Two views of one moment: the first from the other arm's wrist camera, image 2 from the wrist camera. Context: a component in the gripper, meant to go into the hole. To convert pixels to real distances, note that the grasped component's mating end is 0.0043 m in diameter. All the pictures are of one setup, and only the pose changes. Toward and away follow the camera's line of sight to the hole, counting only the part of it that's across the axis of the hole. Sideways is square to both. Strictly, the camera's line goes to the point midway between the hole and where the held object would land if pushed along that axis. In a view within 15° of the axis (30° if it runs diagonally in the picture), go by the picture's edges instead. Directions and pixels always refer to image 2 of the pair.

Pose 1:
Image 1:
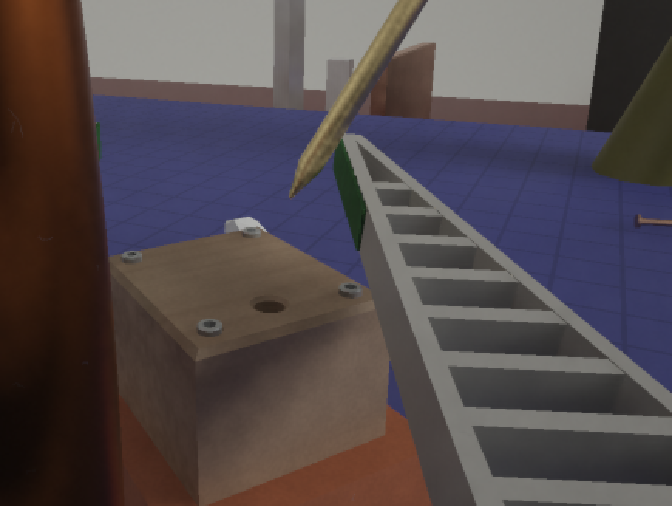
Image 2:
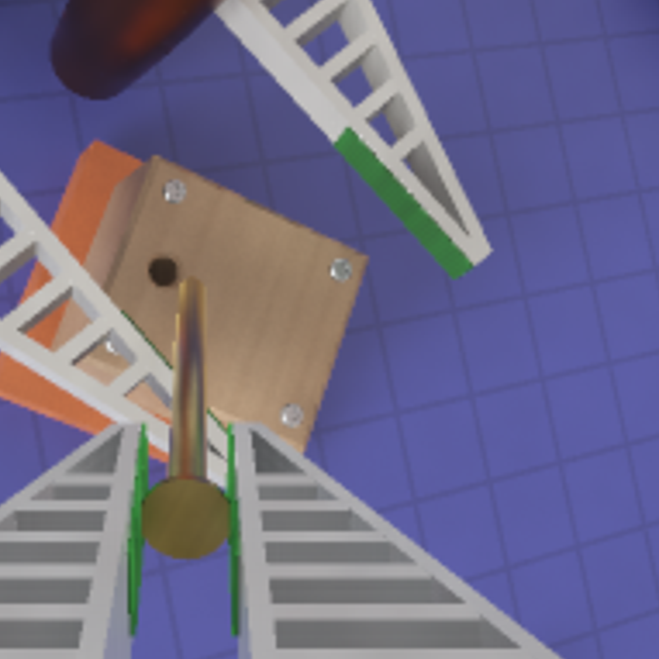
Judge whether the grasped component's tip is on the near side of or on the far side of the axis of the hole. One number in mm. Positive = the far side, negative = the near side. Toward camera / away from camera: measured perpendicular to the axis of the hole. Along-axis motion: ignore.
-2.9

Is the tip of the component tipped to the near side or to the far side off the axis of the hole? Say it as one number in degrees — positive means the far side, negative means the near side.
+29
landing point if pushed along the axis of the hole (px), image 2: (156, 291)

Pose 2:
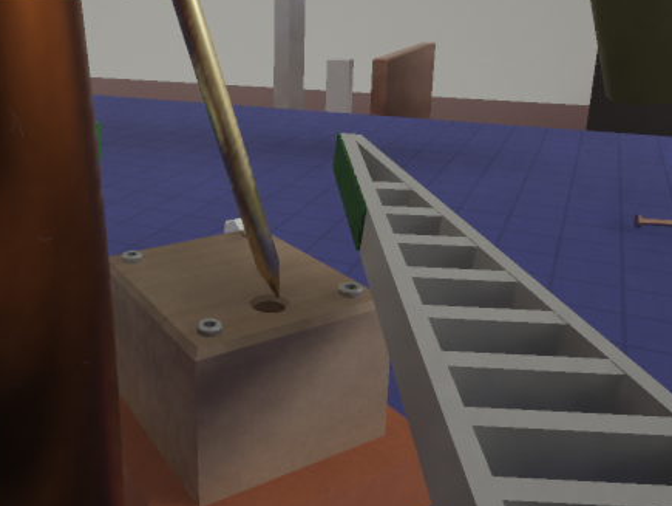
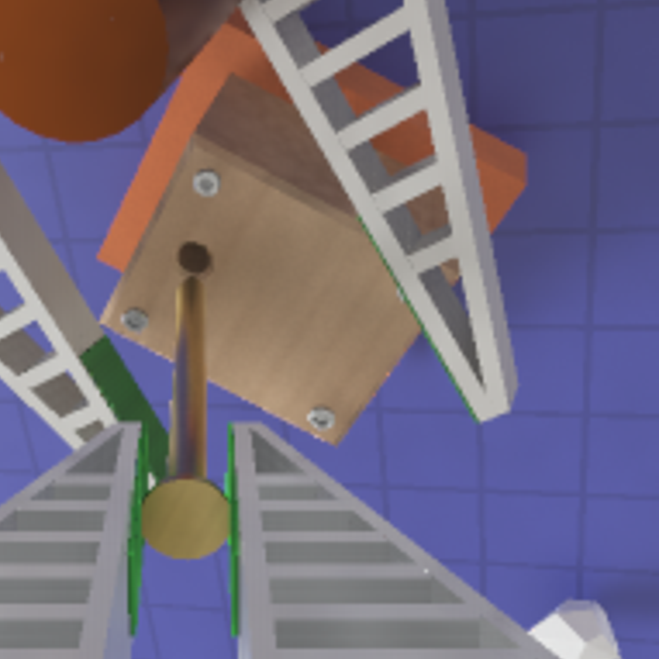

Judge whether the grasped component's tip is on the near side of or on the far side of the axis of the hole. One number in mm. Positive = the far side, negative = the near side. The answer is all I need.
+2.6

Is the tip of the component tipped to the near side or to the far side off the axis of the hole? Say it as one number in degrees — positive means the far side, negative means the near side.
+14
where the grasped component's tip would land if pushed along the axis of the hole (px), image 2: (192, 276)

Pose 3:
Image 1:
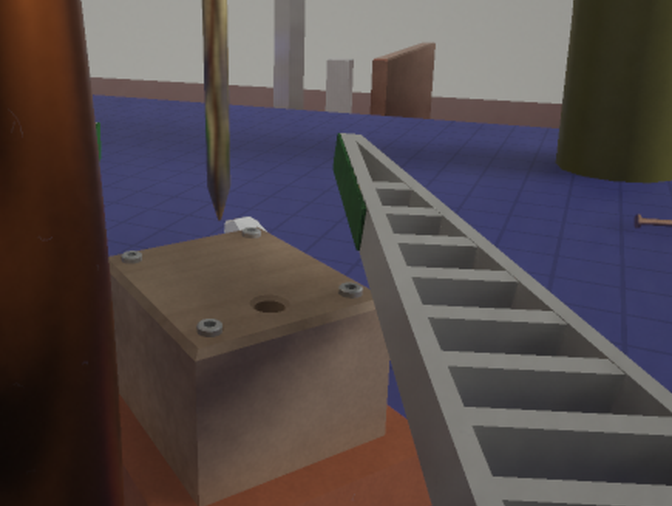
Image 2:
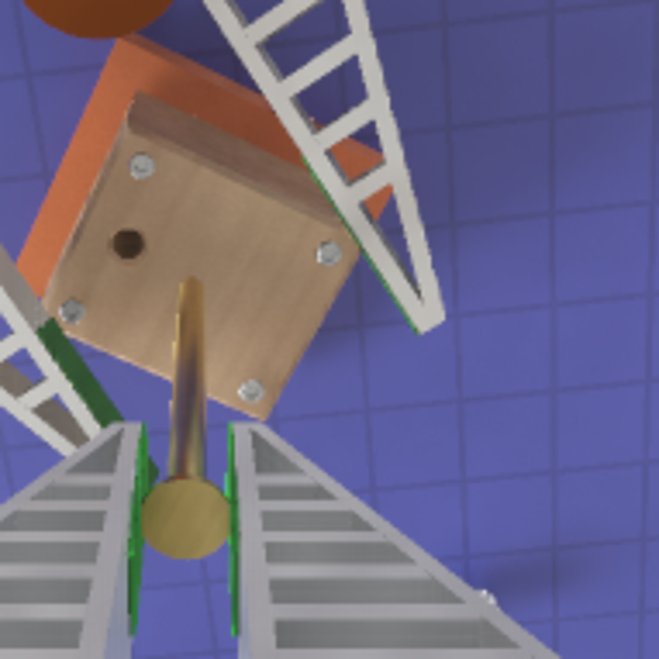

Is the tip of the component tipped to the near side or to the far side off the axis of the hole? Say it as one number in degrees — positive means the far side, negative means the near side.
0
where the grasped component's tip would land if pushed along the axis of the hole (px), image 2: (193, 250)

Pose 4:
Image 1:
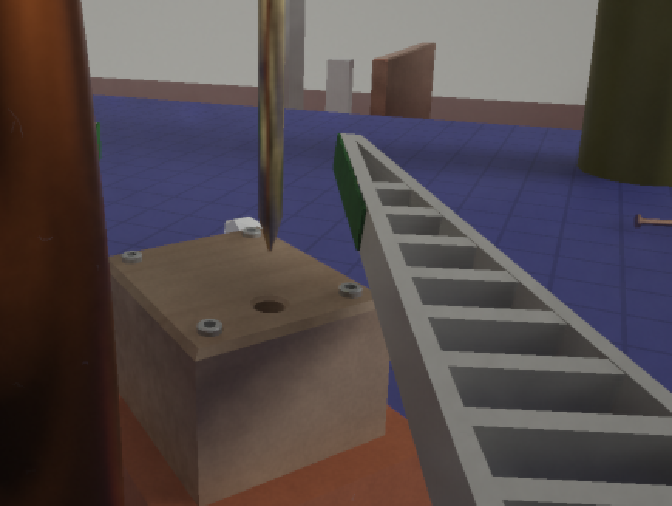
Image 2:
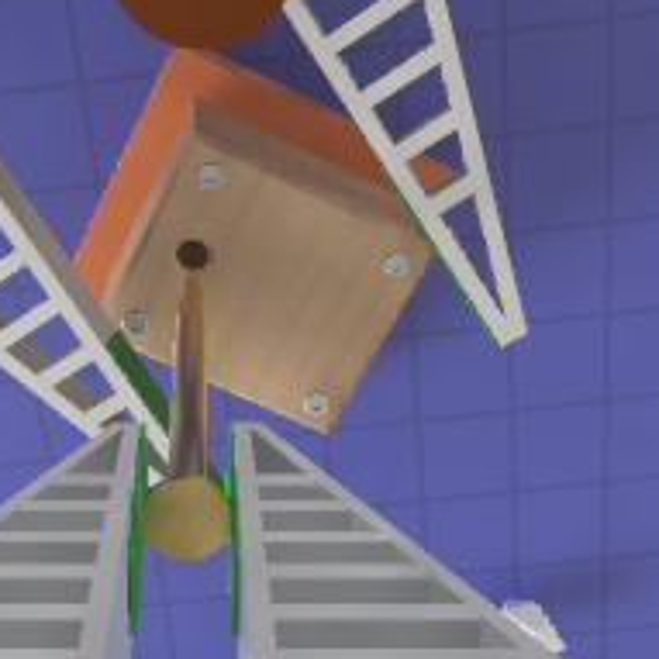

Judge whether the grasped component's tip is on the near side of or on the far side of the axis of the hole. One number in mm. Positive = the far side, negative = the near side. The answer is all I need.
0.0

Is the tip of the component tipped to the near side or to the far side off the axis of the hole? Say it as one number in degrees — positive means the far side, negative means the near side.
0
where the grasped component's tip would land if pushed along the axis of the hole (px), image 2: (192, 256)

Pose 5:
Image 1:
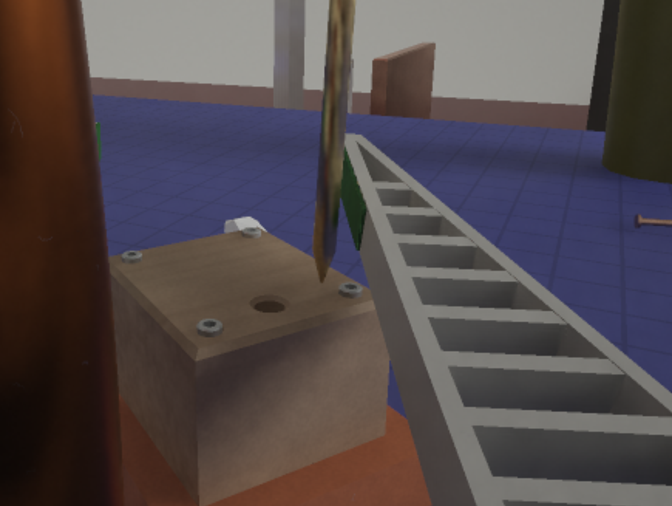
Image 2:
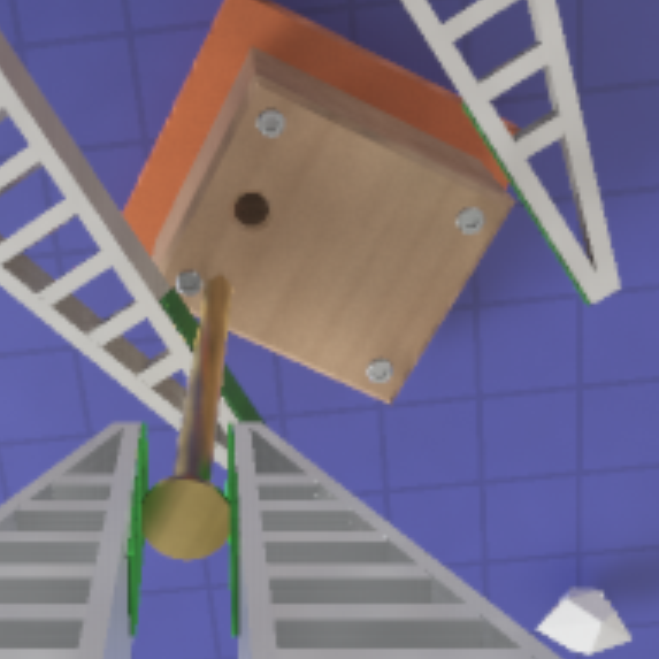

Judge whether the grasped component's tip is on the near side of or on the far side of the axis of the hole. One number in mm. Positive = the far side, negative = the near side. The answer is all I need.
+10.4

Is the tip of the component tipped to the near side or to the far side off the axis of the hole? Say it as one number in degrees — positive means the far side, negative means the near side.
0
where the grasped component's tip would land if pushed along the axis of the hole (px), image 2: (220, 272)
